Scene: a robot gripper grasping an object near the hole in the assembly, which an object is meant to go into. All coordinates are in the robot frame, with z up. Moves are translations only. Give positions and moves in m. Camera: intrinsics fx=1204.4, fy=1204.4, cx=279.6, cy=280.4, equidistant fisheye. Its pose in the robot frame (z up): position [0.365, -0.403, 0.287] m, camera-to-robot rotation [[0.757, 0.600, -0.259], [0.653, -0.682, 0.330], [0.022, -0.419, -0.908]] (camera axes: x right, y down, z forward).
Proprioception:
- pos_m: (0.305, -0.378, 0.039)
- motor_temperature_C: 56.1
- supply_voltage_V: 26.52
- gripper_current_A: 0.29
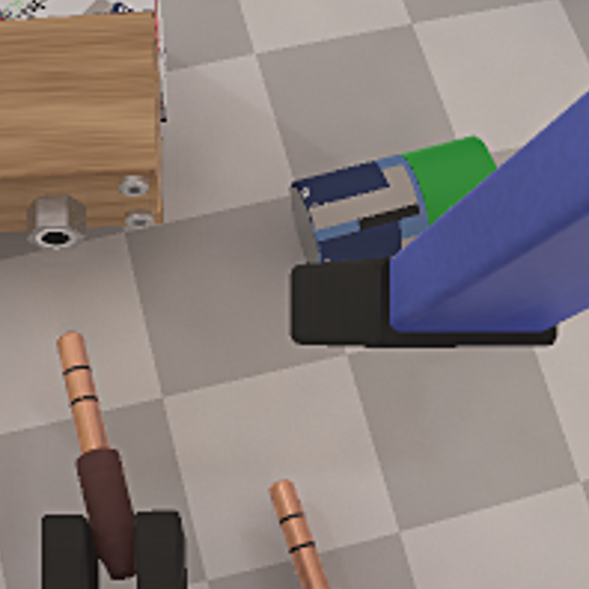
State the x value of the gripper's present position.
0.305 m
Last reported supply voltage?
26.52 V
